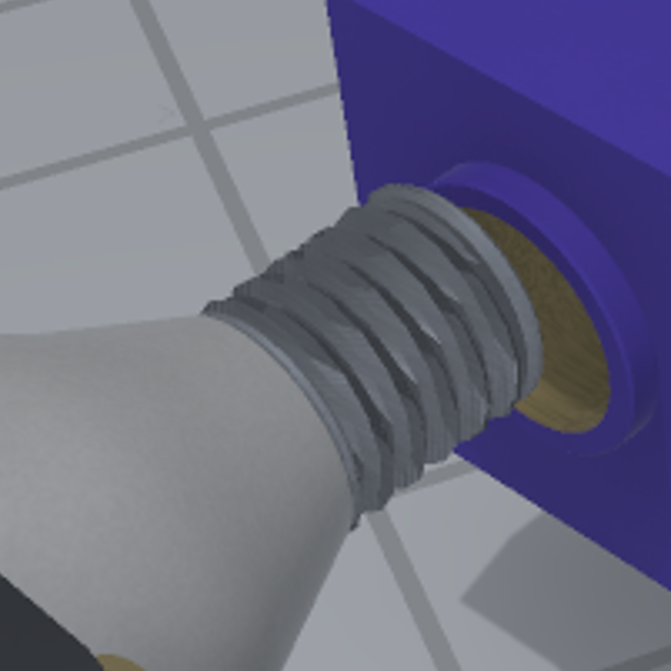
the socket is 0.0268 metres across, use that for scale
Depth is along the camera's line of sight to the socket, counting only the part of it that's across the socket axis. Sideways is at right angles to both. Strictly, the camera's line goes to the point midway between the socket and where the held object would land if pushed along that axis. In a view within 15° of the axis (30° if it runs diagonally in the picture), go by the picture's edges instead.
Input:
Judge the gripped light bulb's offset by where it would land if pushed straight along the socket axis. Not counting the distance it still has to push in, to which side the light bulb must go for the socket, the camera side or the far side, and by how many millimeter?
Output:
To the far side, 6.7 mm.
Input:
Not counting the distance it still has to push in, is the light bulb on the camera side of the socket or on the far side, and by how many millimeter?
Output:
On the camera side, 6.7 mm.
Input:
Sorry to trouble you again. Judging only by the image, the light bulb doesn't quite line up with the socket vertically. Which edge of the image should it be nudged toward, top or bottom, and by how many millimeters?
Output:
Bottom, 5.9 mm
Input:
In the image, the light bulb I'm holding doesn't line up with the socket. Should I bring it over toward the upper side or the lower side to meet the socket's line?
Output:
lower
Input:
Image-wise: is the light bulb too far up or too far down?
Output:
Too far up
